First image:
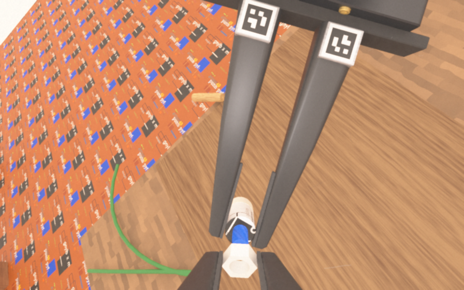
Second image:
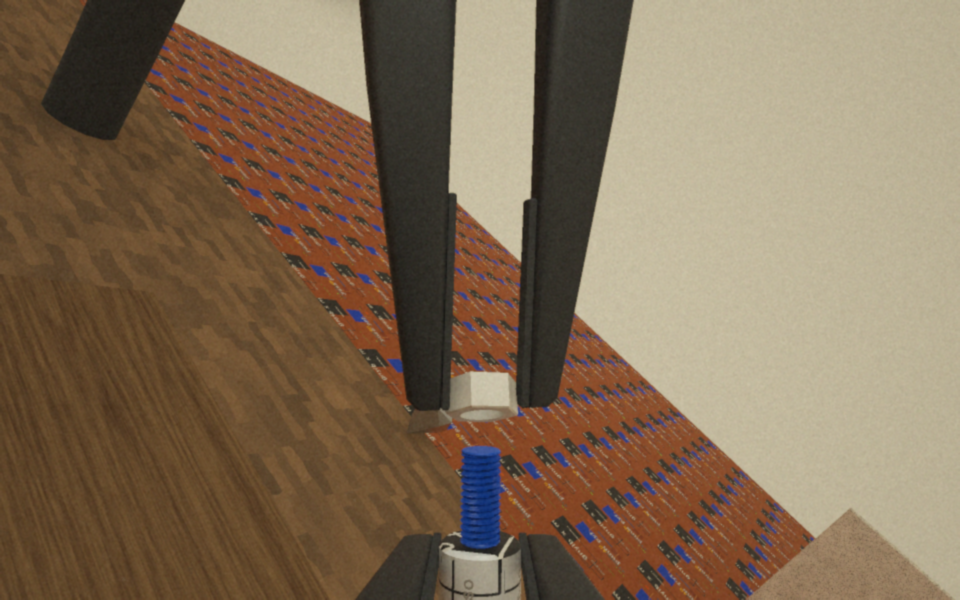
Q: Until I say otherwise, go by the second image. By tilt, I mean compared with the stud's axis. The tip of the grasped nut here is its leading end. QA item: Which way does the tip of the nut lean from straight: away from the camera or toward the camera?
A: The tip leans 21° toward the camera.
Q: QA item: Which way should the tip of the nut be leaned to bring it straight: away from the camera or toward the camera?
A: The tip should be leaned 21° away from the camera.
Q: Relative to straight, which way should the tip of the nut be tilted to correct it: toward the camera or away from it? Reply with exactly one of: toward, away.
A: away
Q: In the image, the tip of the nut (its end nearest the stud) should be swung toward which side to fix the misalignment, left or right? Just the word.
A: left
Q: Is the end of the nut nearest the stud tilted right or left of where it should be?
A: right
